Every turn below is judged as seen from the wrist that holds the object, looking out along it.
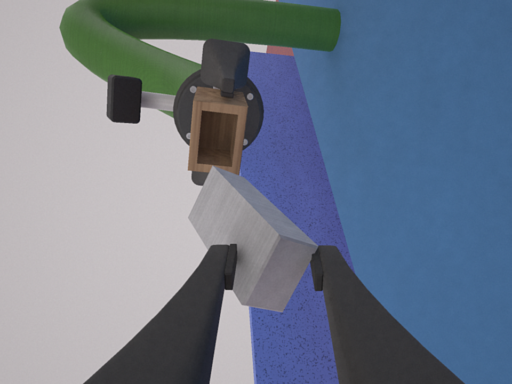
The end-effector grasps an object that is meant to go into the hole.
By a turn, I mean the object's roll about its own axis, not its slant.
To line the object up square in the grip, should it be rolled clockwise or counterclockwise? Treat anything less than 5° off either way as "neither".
counterclockwise
